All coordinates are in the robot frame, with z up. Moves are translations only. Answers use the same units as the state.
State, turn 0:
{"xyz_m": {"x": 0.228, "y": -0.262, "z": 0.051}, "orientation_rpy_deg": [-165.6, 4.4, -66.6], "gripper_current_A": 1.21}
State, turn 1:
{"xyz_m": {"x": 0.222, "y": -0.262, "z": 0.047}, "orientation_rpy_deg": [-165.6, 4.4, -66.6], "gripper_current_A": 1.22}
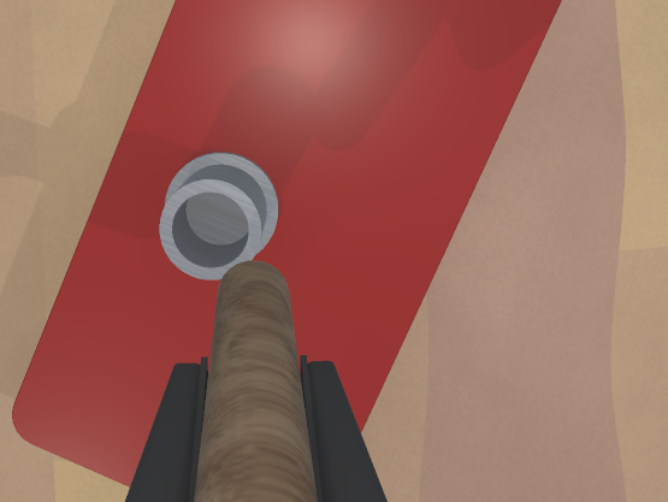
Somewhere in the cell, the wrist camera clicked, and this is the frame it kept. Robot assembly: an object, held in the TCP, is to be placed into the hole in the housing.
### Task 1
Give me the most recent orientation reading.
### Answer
[-165.6, 4.4, -66.6]
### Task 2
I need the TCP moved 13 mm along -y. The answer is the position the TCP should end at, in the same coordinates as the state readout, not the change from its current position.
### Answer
{"x": 0.222, "y": -0.275, "z": 0.047}
